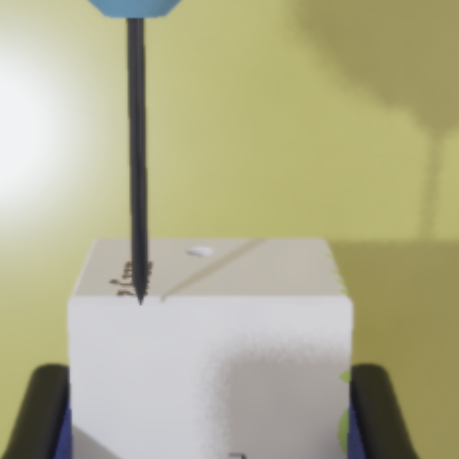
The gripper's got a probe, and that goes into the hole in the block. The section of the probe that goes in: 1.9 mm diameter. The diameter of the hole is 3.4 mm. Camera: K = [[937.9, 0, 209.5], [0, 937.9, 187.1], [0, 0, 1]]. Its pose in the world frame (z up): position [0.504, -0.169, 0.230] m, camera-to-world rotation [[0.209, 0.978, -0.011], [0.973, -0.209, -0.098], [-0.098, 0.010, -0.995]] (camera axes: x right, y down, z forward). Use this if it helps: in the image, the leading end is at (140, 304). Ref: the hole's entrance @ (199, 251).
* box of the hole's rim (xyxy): [186, 247, 212, 255]
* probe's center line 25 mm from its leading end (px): (136, 75)
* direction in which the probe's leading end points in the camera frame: [0.00, 0.97, 0.24]
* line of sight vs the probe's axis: 69°
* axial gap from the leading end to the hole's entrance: 1 mm
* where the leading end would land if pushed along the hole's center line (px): (140, 310)
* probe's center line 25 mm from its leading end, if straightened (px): (136, 75)
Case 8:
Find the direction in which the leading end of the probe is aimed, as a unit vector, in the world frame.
[0.95, -0.23, -0.23]
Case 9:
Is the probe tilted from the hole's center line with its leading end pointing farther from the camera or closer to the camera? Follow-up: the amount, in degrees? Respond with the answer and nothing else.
0°
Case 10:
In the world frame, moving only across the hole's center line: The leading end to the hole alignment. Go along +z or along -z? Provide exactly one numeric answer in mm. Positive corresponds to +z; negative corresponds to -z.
-21
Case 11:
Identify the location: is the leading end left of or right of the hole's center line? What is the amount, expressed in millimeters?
left, 7 mm
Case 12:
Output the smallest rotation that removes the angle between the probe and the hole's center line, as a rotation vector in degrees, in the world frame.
[0, 0, 0]
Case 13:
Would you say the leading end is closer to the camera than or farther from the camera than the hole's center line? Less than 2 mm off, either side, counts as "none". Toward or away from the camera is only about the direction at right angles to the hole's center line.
closer
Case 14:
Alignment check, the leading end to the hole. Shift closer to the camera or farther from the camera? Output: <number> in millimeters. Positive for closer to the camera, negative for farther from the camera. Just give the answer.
-21
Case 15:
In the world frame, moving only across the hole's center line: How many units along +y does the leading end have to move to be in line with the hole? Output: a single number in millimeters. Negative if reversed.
5
